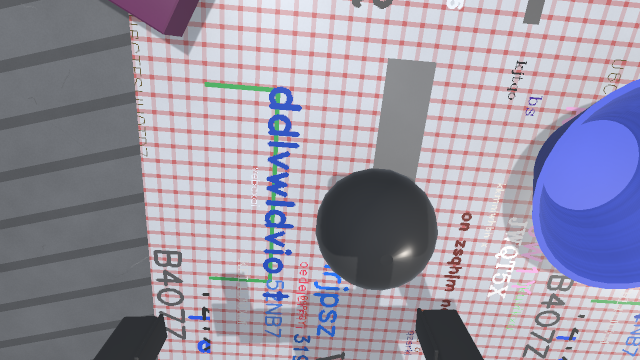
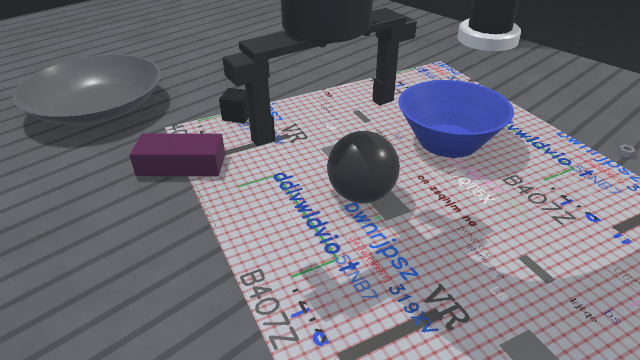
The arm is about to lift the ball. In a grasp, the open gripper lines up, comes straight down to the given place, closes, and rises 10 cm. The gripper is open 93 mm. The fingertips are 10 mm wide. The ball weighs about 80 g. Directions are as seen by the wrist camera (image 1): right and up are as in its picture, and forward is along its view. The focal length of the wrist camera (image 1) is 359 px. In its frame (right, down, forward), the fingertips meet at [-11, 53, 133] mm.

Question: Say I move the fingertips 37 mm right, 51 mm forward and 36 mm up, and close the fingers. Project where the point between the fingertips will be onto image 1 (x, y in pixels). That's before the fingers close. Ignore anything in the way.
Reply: [370, 212]

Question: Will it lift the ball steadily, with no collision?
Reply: Yes

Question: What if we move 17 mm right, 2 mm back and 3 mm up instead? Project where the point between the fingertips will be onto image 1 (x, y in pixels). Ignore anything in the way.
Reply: [337, 315]

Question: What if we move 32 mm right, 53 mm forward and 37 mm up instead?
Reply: [360, 210]

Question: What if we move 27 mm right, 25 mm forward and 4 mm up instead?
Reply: [358, 290]

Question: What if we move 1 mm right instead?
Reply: [295, 322]
